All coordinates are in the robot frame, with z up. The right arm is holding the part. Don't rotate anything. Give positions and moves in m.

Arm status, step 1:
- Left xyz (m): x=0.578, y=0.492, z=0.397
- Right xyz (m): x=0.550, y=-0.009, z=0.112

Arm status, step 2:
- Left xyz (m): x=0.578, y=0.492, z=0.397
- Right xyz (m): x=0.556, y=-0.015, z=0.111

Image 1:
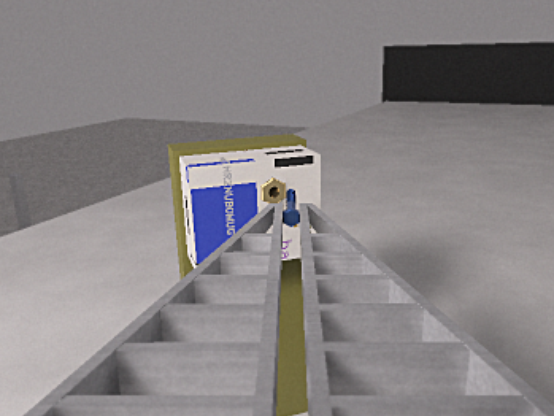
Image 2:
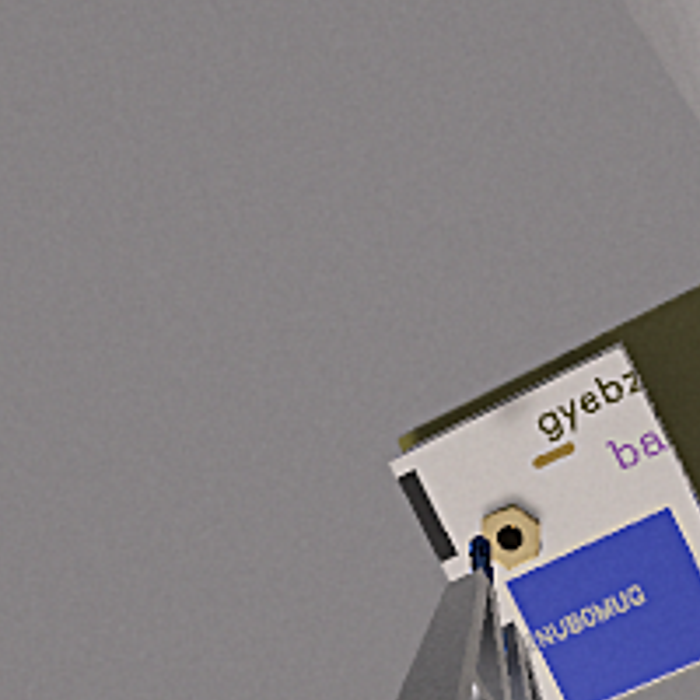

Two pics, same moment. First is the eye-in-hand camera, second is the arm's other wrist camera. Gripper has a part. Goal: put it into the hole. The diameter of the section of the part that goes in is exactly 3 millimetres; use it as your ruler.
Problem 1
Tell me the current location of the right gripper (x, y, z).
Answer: x=0.556, y=-0.015, z=0.111
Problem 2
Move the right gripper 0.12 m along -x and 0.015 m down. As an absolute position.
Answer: x=0.436, y=-0.015, z=0.096
